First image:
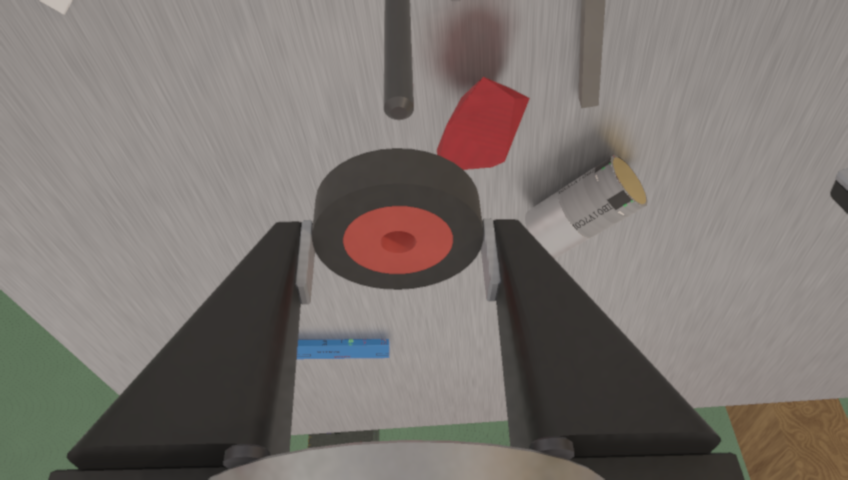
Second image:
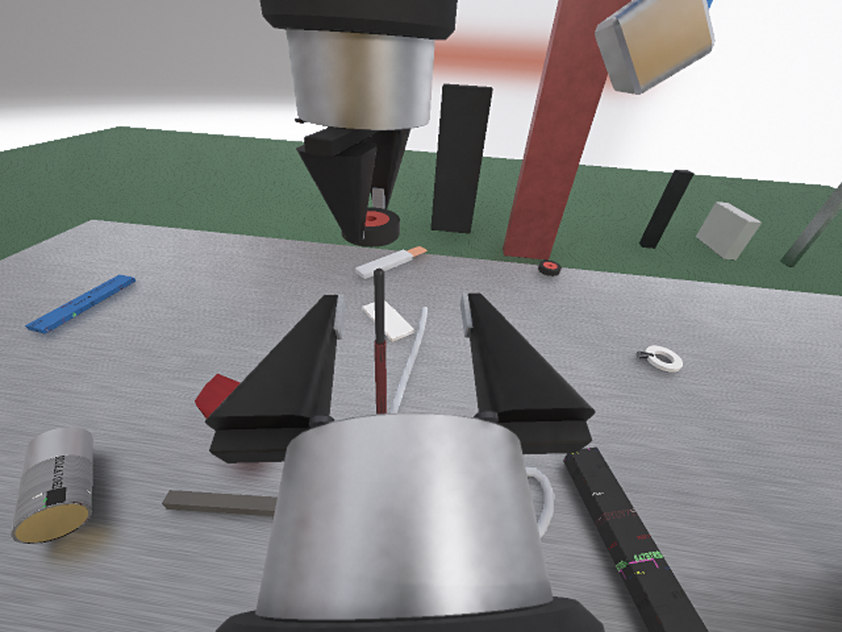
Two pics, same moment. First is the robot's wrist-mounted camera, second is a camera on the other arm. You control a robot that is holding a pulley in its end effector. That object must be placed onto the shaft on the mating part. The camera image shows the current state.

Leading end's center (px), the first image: [397, 204]
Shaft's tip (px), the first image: [398, 113]
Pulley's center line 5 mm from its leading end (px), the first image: [398, 224]
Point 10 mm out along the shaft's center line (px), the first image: [399, 146]
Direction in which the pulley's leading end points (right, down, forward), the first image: [-0.04, -0.79, 0.62]
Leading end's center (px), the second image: [370, 234]
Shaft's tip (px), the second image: [379, 269]
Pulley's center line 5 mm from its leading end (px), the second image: [370, 225]
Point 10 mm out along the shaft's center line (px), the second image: [378, 254]
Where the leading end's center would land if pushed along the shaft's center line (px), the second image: [371, 268]
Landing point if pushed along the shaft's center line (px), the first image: [396, 129]

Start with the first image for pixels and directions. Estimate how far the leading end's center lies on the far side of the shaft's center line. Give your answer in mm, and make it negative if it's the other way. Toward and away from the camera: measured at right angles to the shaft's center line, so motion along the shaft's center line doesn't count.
4.5

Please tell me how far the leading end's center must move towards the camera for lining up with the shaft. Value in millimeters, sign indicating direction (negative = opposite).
4.5
